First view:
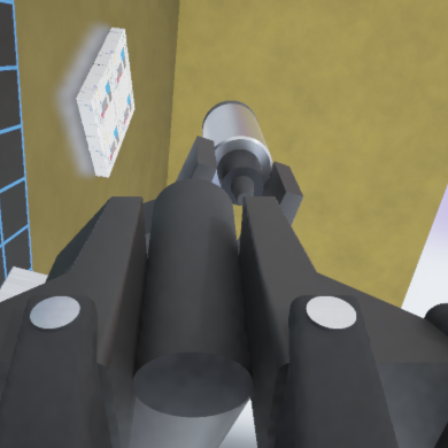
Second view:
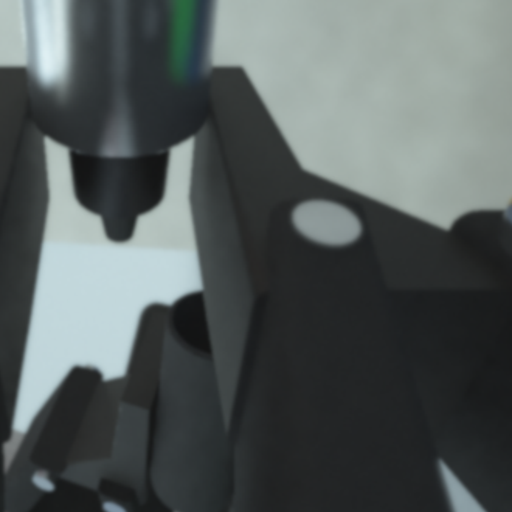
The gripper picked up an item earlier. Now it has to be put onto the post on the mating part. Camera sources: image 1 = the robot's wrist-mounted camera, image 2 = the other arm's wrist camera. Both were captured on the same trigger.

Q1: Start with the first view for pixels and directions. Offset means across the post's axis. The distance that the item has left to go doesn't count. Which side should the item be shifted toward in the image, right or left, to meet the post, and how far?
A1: Right, 12 mm
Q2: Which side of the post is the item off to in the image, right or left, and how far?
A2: Left, 12 mm
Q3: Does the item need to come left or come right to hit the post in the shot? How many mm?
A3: Right, 12 mm
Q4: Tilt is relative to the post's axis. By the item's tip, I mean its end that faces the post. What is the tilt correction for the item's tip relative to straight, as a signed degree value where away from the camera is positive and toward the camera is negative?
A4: +7.5°
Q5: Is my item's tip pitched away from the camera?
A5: No.
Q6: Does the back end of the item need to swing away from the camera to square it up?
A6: No
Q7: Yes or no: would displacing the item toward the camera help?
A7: No
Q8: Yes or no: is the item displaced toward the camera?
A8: Yes
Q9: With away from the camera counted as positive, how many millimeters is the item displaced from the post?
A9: -11 mm
